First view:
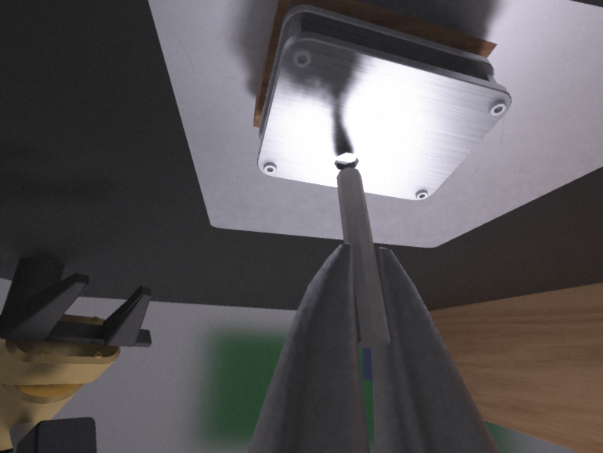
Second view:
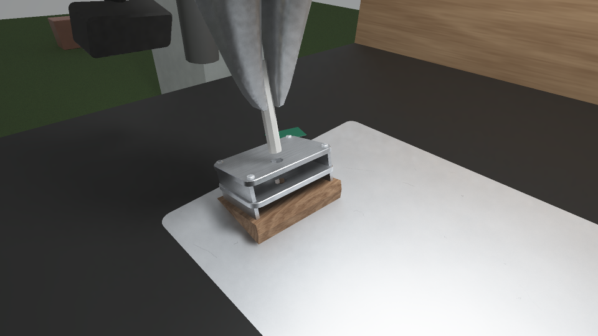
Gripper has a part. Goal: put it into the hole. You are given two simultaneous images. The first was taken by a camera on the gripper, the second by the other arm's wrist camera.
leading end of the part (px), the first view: [348, 176]
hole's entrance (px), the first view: [346, 162]
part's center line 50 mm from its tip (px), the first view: [367, 300]
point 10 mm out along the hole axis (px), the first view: [349, 181]
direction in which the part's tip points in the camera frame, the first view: [-0.03, -0.82, 0.57]
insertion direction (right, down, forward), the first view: [-0.03, -0.82, 0.57]
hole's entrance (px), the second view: [276, 160]
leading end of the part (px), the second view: [275, 151]
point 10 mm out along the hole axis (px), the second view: [274, 147]
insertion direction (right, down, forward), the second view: [0.13, 0.91, 0.39]
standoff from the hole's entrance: 7.2 mm
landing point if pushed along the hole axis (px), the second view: [276, 160]
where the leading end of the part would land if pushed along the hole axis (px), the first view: [346, 162]
